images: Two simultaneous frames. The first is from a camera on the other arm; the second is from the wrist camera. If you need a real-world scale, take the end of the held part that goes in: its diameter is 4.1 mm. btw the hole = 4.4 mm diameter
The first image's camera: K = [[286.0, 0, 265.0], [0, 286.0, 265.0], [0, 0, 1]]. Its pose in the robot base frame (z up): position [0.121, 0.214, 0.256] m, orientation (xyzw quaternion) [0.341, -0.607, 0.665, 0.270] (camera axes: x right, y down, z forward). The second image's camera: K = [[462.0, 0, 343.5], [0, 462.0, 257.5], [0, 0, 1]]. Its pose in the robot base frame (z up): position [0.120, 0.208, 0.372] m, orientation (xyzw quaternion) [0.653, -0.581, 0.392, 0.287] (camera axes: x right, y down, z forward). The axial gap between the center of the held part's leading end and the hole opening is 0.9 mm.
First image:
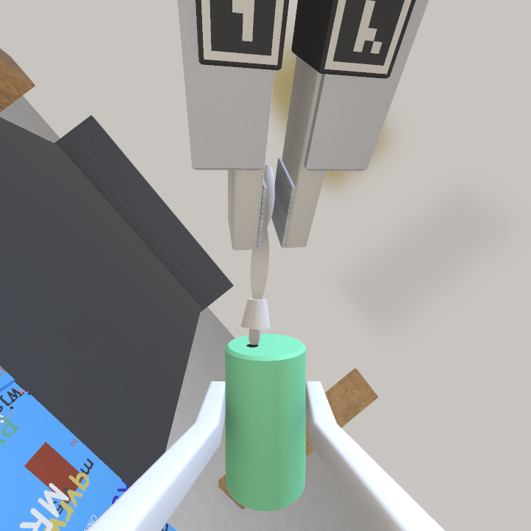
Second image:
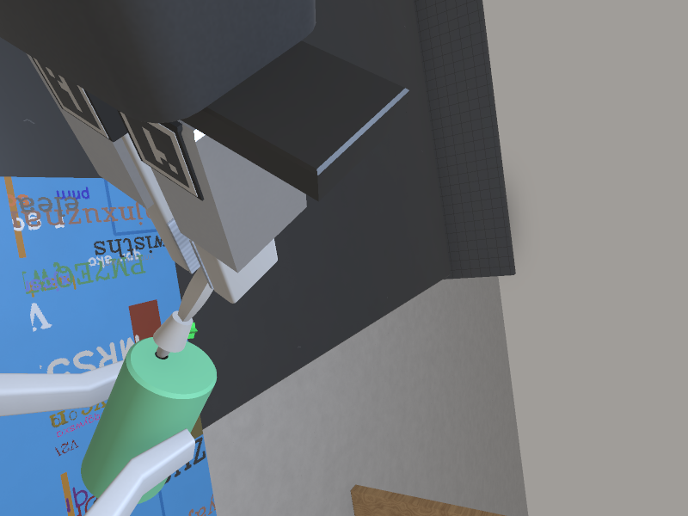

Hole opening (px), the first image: (252, 345)
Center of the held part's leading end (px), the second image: (161, 354)
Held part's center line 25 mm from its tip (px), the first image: (259, 275)
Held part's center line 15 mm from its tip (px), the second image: (180, 320)
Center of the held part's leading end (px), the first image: (254, 343)

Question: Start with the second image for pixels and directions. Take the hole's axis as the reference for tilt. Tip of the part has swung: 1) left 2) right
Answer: 1

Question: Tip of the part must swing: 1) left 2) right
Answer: 2
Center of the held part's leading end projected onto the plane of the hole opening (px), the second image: (160, 356)

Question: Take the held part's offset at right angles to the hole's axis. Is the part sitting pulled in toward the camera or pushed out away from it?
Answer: Pulled in toward the camera, 1.1 mm.
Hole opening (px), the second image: (161, 355)
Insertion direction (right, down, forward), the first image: [0.00, 1.00, 0.03]
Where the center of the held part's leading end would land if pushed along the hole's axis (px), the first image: (254, 346)
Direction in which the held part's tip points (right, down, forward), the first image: [-0.07, 1.00, -0.03]
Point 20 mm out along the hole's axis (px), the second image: (182, 307)
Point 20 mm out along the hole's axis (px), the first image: (252, 291)

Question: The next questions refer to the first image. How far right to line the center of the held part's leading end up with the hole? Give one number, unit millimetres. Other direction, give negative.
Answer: -0.6
